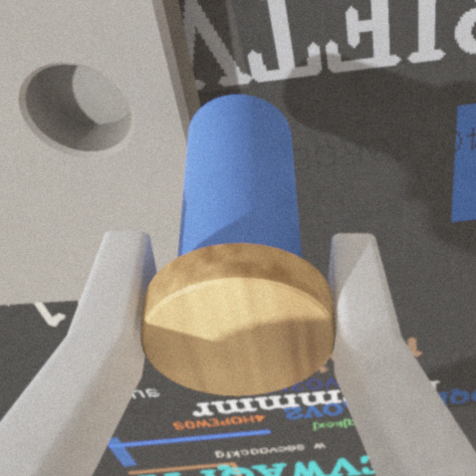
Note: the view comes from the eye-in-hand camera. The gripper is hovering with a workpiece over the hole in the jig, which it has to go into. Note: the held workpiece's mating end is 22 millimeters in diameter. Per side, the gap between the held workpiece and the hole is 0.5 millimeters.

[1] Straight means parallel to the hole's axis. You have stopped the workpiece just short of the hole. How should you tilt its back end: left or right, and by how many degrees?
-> Left, 2°
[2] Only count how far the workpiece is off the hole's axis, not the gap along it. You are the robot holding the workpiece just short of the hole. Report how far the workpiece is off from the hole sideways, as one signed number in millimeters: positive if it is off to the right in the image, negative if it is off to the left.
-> +34.5 mm
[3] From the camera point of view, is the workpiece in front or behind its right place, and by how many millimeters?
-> In front, 12.4 mm
